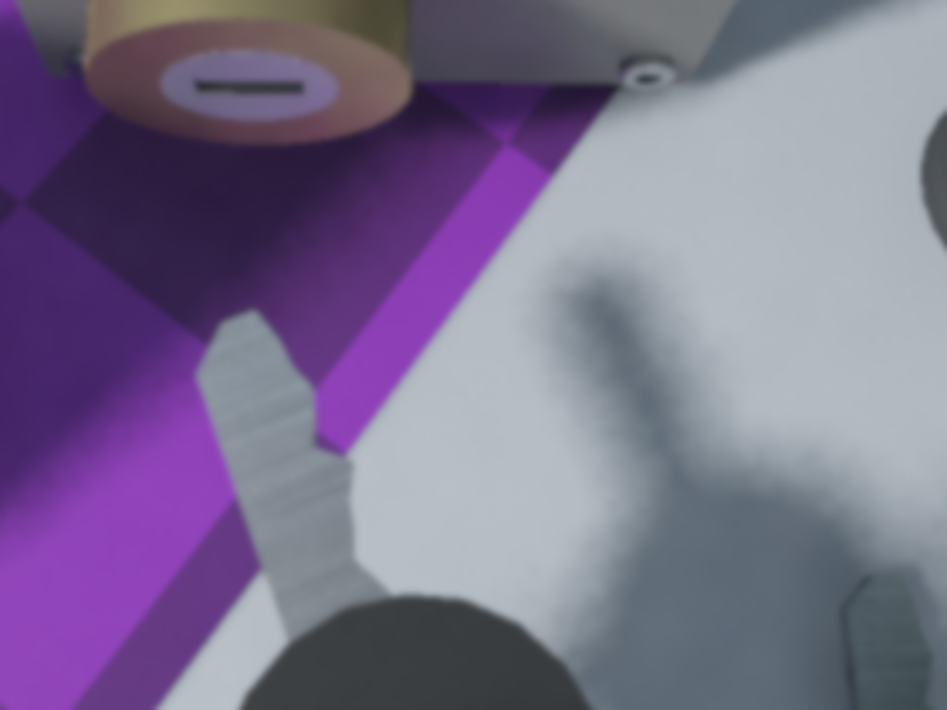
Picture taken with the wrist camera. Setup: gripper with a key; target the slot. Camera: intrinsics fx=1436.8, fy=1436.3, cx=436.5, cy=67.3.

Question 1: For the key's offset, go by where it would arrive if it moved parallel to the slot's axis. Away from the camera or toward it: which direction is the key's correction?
Away from the camera.
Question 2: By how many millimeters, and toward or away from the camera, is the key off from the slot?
1.4 mm toward the camera.
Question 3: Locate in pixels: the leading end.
(240, 320)
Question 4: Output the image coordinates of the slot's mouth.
(249, 87)
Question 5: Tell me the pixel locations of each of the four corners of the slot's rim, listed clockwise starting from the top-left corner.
(193, 79), (304, 81), (304, 94), (196, 93)
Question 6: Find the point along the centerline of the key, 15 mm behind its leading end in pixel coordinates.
(308, 508)
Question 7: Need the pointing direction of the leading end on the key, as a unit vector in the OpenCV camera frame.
[-0.38, -0.86, 0.35]
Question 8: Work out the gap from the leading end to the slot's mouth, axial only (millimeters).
20.0
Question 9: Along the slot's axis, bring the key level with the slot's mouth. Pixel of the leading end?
(250, 80)
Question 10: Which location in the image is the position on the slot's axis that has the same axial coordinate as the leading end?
(240, 324)
